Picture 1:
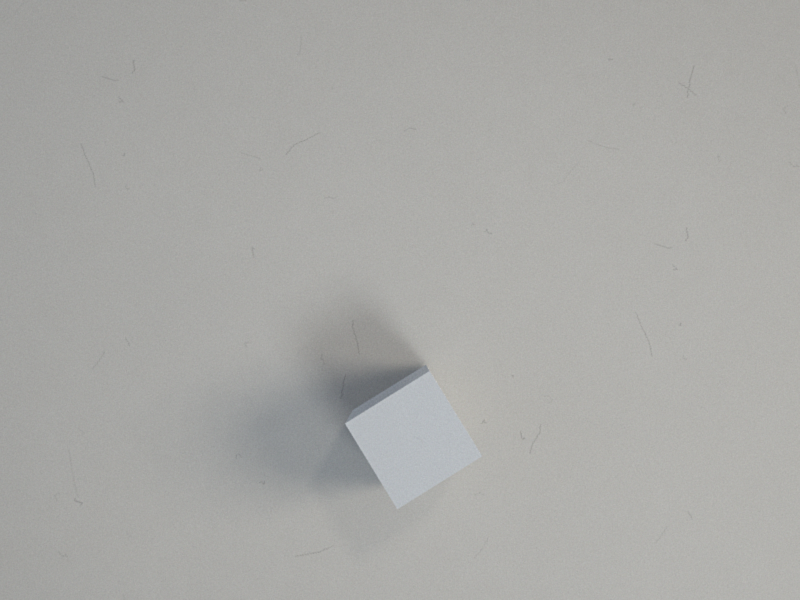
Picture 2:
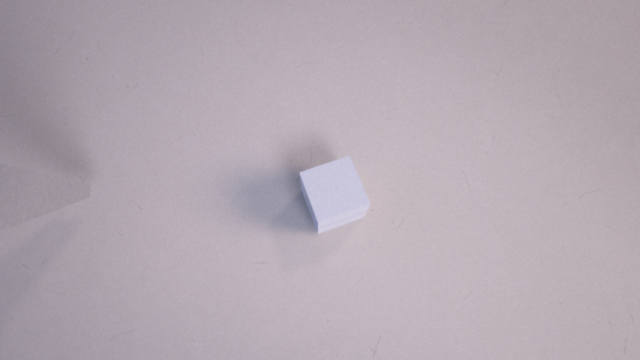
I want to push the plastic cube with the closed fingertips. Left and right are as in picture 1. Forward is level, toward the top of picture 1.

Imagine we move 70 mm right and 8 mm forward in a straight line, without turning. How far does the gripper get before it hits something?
All the way
